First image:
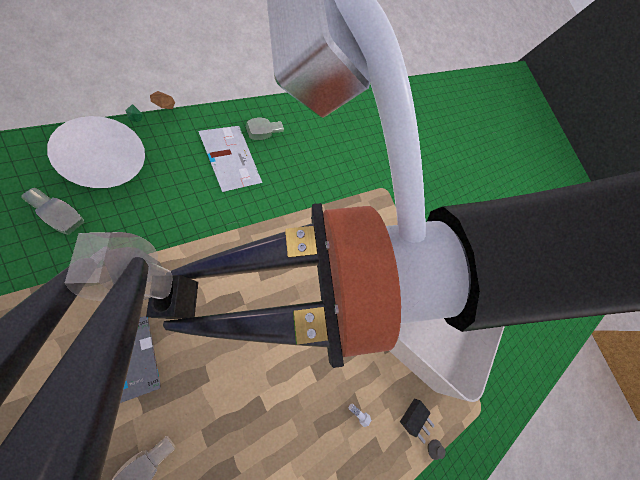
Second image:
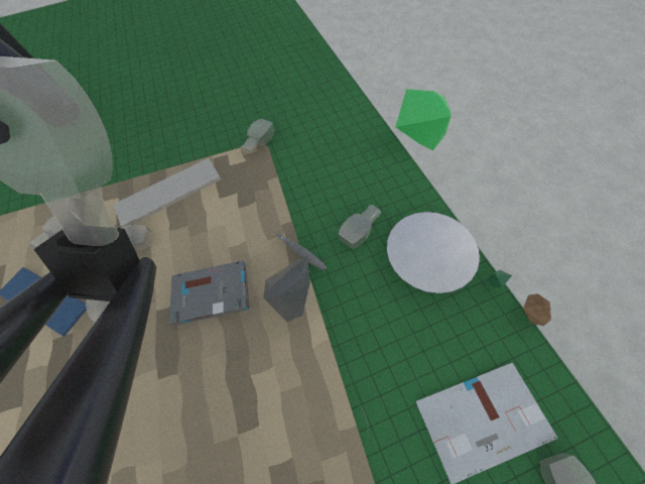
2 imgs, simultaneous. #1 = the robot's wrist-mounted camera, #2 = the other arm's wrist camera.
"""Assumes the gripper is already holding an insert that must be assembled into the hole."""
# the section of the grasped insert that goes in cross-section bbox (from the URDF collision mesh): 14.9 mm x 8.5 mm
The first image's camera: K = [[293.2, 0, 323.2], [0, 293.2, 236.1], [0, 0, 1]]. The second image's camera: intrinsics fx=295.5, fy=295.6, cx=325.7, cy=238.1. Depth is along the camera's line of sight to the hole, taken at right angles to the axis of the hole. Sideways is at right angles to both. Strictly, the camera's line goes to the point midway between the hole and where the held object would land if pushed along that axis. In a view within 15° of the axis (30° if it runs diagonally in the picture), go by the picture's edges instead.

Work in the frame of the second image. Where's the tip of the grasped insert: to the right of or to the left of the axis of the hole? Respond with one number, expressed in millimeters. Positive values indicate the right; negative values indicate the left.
3.4
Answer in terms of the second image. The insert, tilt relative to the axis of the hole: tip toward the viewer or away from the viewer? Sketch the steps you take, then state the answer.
If it were straight, the insert would be seen about 62° from end-on
It's seen about 59° from end-on
Its rear end leans 62 - 59 = 3° toward the viewer, so its tip points away from the viewer
=> Away
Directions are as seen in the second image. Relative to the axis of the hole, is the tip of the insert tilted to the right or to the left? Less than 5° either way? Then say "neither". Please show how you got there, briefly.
Tip at x=95, y=237
30 mm back along its center line: x=46, y=147
If it were straight, that would be at x=43, y=146
The difference has a component of 1.4 px to the right
At about 4.8 px/mm, that's 1.4 / 4.8 = 0.3 mm
Its rear end leans asin(0.3 / 30) = 1° that way, so its tip points to the left
=> neither
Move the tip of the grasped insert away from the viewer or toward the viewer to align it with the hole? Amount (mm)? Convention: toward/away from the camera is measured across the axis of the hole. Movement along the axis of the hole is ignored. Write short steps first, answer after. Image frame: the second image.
The second image: tip at x=95, y=237, hole at x=80, y=237
The first image: tip at x=163, y=284, hole at x=162, y=295
Let g be the gap along the axis, d the offset away from the second image's camera, and s the offset to the right in the second image
s ≈ 3.4 mm
In the second image it looks -1.4 mm out along the axis: 0.89 g + 0.46 d - 0.01 s = -1.4
In the first image it looks -5.4 mm across the axis (down is positive): 0.89 d - 0.45 s = -5.4
Solving: g = 0.7 mm, d = -4.3 mm
=> Away, 4.3 mm
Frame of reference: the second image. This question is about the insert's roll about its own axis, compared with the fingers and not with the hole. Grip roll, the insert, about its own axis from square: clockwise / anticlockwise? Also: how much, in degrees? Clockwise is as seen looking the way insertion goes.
0°
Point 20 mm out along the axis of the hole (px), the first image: x=137, y=290
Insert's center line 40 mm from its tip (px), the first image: x=108, y=264
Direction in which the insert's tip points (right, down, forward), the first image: [0.01, 0.34, 0.94]
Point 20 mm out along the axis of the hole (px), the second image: x=47, y=182
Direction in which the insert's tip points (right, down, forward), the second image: [-0.05, 0.79, 0.61]
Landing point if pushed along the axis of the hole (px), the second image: x=96, y=239
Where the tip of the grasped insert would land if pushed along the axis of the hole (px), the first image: x=164, y=284
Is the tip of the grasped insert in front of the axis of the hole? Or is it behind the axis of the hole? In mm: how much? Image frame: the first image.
Behind, 1.2 mm
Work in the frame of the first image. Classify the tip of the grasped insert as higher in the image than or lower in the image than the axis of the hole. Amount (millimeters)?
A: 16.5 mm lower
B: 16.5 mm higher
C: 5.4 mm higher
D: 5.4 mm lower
C
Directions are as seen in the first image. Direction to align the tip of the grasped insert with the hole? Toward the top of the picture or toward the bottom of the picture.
Down
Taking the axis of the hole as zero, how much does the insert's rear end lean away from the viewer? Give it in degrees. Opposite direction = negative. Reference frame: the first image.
-1
